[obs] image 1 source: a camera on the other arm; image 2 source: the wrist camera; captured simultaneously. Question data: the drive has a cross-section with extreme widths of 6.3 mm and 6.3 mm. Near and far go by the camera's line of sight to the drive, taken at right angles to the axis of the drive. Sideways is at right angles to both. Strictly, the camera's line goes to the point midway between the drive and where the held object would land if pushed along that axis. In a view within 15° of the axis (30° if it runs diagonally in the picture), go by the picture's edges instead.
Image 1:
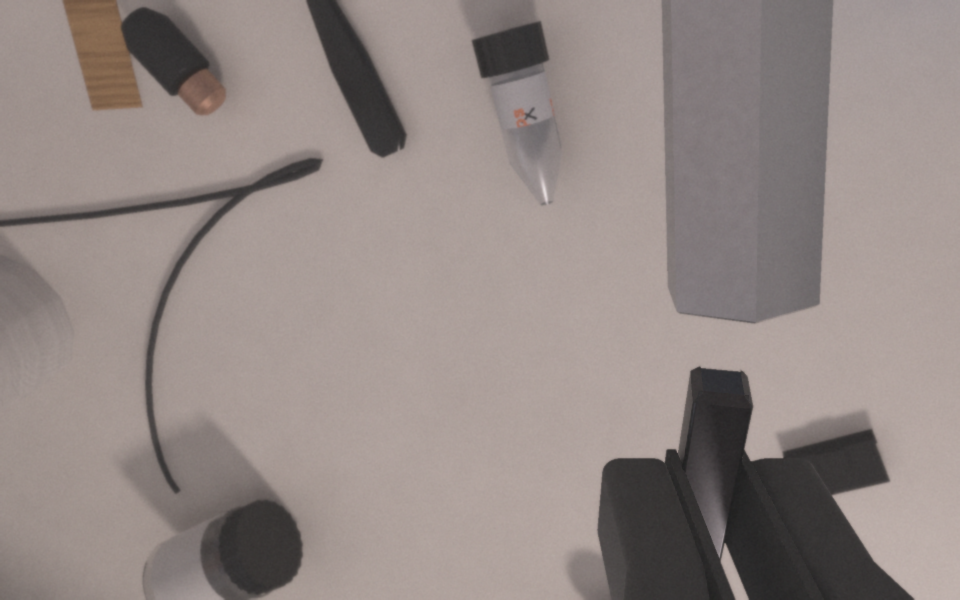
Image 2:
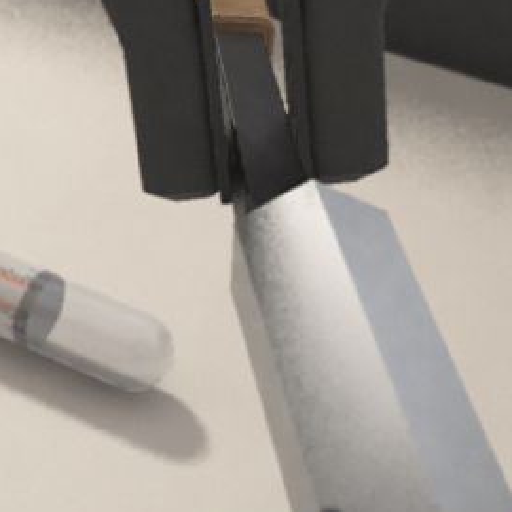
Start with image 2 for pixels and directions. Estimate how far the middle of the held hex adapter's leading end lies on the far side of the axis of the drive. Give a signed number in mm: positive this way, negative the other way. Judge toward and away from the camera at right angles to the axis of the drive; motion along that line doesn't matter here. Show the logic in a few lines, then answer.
Image 2: leading end at [306, 249], drive at [277, 231]
Image 1: leading end at [739, 297], drive at [722, 380]
Let g be the gap along the axis, d the offset away from image 2's camera, and s the offset to the right in image 2
s ≈ 2.0 mm
In image 2 it looks 2.0 mm out along the axis: 0.43 g + 0.9 d - 0.01 s = 2.0
In image 1 it looks 8.2 mm out along the axis: 0.82 g + 0.5 d - 0.28 s = 8.2
Solving: g = 13.1 mm, d = -4.0 mm
Answer: -4.0
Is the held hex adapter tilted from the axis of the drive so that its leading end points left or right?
left
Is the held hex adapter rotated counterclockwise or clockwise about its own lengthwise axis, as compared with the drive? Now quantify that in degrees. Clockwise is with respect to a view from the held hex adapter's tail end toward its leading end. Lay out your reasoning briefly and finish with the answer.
Across its leading end, its midline runs from [231, 254] to [381, 243]
Matched to the drive, that would run from [231, 249] to [380, 248]
So it's rolled about 4° counterclockwise
Answer: 4° counterclockwise
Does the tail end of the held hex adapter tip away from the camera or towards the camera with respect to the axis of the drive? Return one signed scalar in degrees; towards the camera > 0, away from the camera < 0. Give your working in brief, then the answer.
If it were straight, the held hex adapter would be seen about 26° from end-on
It's seen about 39° from end-on
Its tail end leans 39 - 26 = 13° away from the camera, so its leading end points towards the camera
Answer: -13
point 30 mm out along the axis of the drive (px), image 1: [770, 114]
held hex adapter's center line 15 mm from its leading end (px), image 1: [740, 142]
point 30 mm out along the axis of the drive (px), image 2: [317, 396]
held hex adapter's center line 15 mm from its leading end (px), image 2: [347, 365]
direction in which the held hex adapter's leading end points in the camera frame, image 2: [-0.03, -0.59, 0.81]
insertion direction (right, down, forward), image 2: [0.09, -0.42, 0.90]
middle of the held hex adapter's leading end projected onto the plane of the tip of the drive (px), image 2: [289, 188]
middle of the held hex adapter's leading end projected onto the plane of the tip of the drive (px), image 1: [719, 405]
